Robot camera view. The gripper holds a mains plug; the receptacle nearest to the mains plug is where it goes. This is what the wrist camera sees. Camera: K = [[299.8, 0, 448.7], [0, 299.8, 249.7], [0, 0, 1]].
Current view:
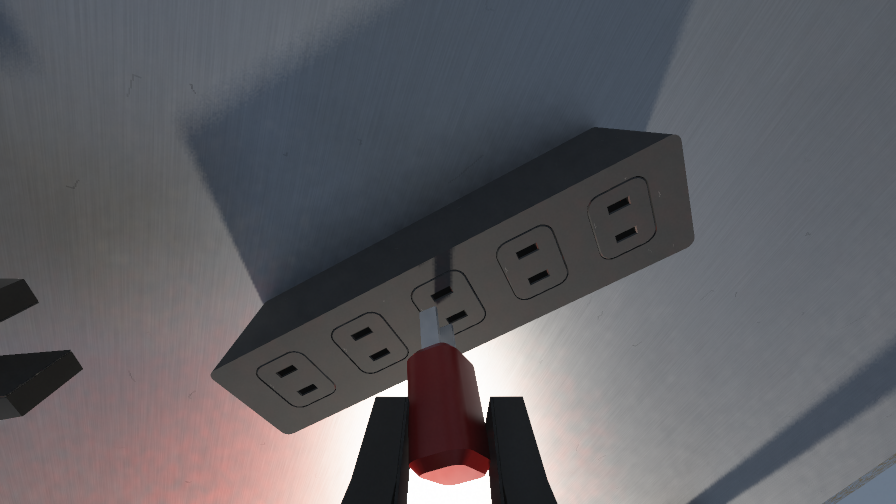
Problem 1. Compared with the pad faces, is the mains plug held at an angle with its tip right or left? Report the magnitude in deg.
Left, 7.0°
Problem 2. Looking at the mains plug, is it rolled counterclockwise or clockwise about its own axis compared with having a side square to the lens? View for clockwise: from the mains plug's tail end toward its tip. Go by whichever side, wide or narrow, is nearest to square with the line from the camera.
Counterclockwise
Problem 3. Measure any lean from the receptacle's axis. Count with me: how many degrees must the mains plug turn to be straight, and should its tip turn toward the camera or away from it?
16.1 degrees, away from the camera.
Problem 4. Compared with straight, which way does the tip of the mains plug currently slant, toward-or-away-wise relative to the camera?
Toward the camera
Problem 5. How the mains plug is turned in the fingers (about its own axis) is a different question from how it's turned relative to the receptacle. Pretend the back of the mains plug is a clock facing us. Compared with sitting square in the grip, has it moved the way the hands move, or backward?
It has moved backward, 26.3°.
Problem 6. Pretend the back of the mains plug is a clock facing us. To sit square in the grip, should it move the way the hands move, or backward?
It should move the way the hands move, 26.3°.
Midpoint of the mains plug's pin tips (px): (436, 318)
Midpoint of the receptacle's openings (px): (449, 305)
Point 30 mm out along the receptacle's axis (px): (460, 365)
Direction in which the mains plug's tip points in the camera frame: [-0.12, -0.66, 0.75]
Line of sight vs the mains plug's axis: 54.1°
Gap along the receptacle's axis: 6.5 mm
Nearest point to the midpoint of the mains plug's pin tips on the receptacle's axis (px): (451, 316)
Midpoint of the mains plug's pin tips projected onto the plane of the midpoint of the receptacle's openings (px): (435, 307)
